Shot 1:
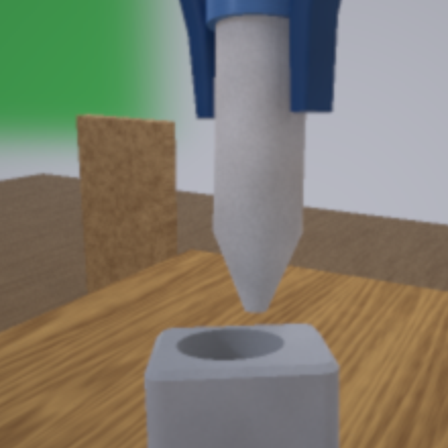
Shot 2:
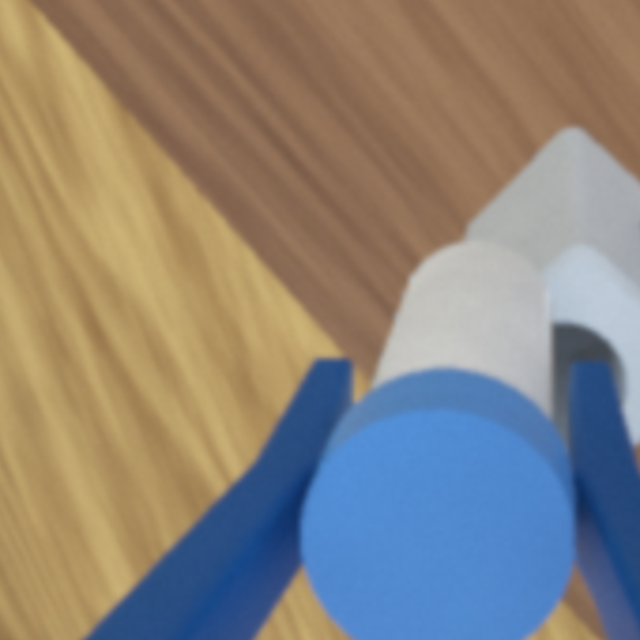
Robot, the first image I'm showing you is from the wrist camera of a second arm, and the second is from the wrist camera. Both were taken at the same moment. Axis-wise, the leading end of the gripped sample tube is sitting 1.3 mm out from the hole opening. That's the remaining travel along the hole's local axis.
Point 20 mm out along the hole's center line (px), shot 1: (228, 252)
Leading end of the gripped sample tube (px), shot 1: (255, 310)
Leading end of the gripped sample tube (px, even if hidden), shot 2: (485, 269)
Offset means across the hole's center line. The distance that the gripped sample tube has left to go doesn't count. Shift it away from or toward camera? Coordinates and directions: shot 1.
Toward
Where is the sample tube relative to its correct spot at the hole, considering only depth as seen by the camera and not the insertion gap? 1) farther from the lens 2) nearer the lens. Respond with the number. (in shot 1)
1
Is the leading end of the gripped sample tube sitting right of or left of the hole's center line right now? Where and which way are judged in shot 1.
Right
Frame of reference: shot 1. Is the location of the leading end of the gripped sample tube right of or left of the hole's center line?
Right
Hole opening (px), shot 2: (559, 385)
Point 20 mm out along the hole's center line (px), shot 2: (559, 449)
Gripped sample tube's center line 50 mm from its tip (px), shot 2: (461, 404)
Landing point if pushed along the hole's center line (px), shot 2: (485, 266)
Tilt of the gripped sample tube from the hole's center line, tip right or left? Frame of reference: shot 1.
Left
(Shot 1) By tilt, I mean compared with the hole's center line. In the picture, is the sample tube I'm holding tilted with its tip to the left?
Yes
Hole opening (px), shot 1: (230, 343)
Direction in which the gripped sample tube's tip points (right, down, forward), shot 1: [-0.03, 0.99, 0.13]
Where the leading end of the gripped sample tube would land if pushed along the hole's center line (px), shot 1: (255, 315)
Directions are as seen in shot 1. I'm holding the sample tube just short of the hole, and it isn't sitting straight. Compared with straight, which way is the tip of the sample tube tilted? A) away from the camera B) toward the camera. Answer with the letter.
B
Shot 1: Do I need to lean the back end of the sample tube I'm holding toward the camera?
Yes.
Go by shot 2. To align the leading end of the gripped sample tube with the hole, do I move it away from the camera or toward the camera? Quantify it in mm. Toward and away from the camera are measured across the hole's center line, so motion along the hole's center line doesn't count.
Away, 20.8 mm
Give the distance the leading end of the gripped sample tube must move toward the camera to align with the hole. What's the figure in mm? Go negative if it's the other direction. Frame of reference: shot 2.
-20.8
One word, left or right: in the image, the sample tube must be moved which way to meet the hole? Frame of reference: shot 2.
right
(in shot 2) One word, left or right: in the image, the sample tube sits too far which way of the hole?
left
